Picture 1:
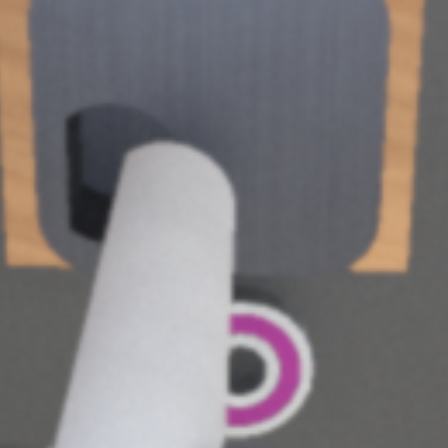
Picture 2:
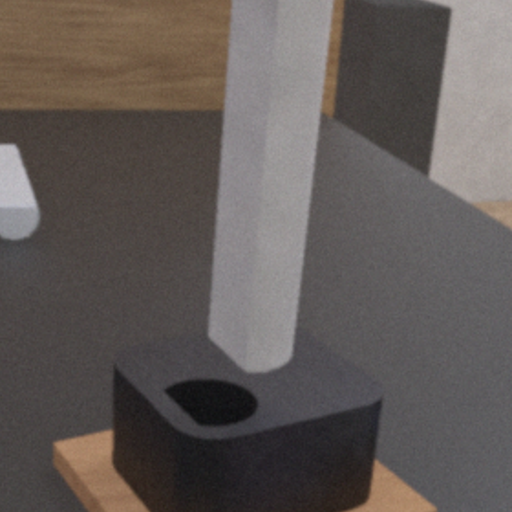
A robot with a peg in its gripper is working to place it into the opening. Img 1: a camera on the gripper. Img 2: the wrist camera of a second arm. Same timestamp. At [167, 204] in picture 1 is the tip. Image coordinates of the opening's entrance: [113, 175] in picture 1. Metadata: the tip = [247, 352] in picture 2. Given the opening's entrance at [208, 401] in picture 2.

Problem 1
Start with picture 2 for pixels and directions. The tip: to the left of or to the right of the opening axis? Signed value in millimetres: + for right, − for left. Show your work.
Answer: Tip at [247, 352], opening at [208, 401]
Gap along the axis ≈ 12.6 mm
Pushed straight in, it lands at [244, 396]
Its miss has a component of 35.6 px right
Scale that way ≈ 3.9 px/mm
Offset = 35.6 / 3.9 = 9.1 mm
Answer: 9.1

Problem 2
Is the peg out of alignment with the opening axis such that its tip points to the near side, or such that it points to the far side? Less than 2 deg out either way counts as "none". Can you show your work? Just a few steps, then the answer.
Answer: Tip at [247, 352]
50 mm back along its center line: [265, 164]
If it were straight, that would be at [261, 158]
The difference has a component of 4.9 px to the near side
At about 1.11 px/mm, that's 4.9 / 1.11 = 4.4 mm
Its rear end leans asin(4.4 / 50) = 5° that way, so its tip points to the far side
Answer: far side

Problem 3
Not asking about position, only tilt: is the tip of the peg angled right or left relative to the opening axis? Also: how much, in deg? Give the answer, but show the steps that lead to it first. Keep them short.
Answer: Tip at [247, 352]
50 mm back along its center line: [265, 164]
If it were straight, that would be at [261, 158]
The difference has a component of 3.9 px right
At about 4.3 px/mm, that's 3.9 / 4.3 = 0.9 mm
Its rear end leans asin(0.9 / 50) = 1° that way, so its tip points left
Answer: 1 deg left

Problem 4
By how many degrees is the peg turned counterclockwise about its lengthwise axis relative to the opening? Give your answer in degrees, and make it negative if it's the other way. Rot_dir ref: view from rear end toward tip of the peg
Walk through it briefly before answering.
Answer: Across its tip, its midline runs from [221, 358] to [272, 346]
Matched to the opening, that would run from [221, 357] to [273, 346]
So it's rolled about 1° counterclockwise
Answer: 1

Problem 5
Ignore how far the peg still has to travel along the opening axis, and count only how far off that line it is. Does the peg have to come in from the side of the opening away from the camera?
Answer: Yes

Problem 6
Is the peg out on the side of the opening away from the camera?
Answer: Yes
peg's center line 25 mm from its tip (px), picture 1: [158, 264]
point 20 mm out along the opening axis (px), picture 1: [105, 209]
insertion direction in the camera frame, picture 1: [-0.10, -0.39, 0.92]
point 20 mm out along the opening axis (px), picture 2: [212, 329]
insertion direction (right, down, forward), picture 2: [-0.08, 0.92, 0.39]
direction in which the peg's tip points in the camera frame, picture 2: [-0.10, 0.88, 0.47]
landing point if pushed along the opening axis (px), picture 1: [169, 183]

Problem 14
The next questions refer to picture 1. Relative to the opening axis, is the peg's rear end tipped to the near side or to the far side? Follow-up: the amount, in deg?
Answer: 5 deg to the far side

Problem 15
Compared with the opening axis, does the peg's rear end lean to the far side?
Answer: yes
